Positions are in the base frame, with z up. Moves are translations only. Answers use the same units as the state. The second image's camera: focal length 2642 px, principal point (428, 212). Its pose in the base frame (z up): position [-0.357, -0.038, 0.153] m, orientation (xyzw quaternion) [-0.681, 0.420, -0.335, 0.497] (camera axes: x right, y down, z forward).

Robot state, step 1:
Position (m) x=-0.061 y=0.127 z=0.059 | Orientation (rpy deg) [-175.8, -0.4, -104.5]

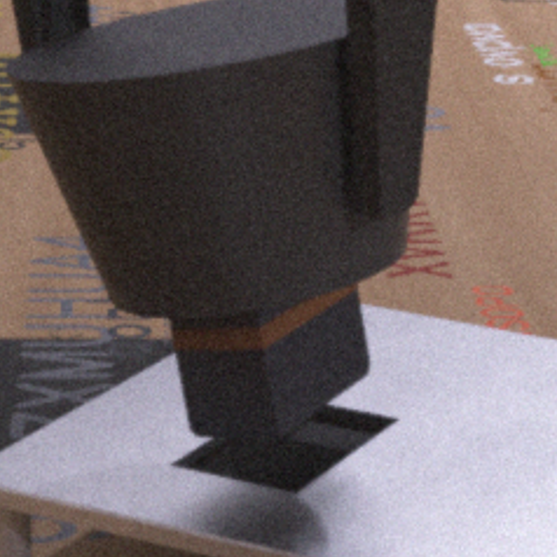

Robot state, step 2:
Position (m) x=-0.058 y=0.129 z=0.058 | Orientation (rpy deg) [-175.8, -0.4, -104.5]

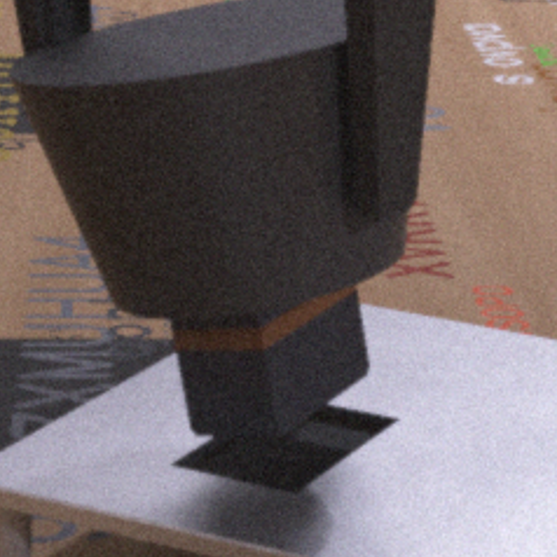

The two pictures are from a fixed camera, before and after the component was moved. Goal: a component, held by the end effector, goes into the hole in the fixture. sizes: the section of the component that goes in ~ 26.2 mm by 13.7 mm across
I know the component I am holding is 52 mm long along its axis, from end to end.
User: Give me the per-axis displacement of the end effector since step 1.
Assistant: x=0.003 y=0.002 z=-0.001
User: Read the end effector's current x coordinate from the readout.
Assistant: -0.058
